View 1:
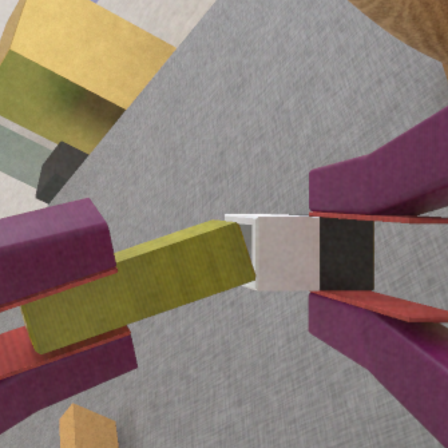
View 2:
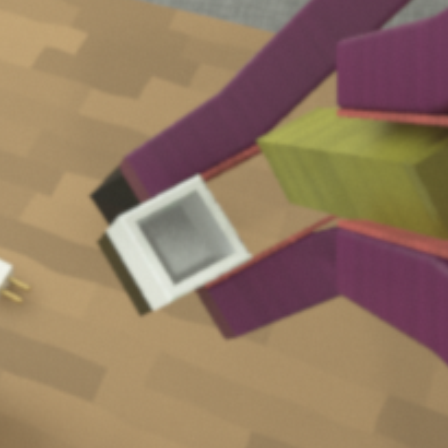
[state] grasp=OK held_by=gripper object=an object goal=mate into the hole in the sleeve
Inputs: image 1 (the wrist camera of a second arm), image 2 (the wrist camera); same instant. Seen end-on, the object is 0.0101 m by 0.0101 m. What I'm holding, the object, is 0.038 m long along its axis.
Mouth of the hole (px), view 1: x=239, y=250
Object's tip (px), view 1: x=236, y=247
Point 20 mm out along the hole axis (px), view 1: x=142, y=250
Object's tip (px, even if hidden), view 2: x=301, y=154
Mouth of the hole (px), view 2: x=185, y=236
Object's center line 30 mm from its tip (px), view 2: x=421, y=174
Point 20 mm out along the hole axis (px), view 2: x=219, y=212
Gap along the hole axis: 9 mm
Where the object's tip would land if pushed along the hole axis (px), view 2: x=281, y=169
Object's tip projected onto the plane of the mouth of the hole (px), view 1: x=288, y=247

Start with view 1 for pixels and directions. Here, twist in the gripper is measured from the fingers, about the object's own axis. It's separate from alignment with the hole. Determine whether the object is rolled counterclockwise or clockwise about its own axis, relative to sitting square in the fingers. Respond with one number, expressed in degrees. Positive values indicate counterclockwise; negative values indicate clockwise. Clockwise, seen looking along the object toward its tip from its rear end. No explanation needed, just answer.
28

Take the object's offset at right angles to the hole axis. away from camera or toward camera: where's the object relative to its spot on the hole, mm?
toward camera, 18 mm

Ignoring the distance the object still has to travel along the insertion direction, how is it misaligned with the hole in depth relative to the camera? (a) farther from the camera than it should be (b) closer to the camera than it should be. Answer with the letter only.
b

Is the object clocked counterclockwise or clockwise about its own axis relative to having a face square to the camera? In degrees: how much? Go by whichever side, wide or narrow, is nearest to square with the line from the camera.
Clockwise, 12°

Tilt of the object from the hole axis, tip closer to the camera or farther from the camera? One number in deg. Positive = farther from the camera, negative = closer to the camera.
-4

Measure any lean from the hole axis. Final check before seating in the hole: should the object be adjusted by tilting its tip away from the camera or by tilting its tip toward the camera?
It should be adjusted by tilting its tip 4° away from the camera.

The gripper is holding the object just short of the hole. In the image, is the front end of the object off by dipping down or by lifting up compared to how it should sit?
up

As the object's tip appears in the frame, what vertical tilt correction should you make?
Tip tilted down
